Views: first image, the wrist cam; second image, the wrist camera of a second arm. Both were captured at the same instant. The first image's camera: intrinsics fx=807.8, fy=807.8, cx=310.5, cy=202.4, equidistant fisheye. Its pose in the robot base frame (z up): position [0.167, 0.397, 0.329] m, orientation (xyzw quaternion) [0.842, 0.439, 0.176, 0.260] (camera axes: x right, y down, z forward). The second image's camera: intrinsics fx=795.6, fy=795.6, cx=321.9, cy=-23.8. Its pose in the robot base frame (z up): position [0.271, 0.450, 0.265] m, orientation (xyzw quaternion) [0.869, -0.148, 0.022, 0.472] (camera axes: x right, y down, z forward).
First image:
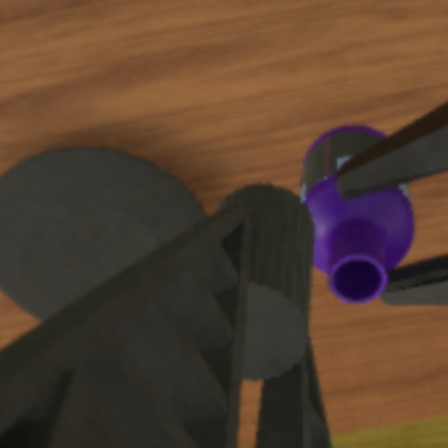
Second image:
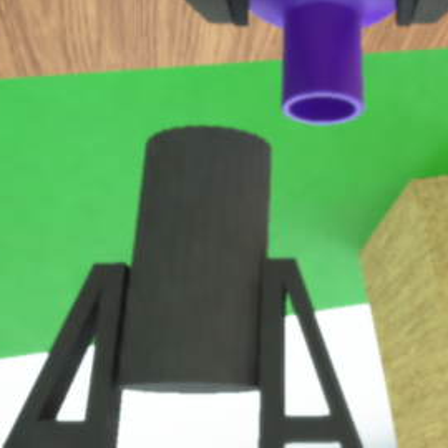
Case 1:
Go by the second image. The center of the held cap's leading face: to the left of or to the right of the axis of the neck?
Left

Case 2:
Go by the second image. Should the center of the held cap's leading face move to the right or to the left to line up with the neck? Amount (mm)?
Right, 14.8 mm

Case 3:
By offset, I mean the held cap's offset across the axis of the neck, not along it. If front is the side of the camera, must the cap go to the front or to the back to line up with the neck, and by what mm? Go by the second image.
To the front, 12.7 mm.
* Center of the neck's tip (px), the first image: (357, 280)
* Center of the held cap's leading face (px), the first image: (264, 228)
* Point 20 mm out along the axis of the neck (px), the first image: (359, 349)
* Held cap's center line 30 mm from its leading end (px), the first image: (246, 333)
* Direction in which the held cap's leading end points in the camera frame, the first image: [0.03, -0.46, 0.89]
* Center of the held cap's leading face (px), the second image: (209, 147)
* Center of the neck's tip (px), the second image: (322, 109)
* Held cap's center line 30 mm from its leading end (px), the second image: (190, 389)
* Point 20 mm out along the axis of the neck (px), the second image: (322, 273)
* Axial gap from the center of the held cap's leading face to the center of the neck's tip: 1.0 mm
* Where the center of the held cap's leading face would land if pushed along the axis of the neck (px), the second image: (209, 141)
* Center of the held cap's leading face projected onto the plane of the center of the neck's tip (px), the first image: (264, 225)

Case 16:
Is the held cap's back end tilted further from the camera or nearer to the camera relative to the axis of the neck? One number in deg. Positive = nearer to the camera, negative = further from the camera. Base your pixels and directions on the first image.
0

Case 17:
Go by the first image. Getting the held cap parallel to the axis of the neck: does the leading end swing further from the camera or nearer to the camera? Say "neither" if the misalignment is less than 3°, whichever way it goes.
neither
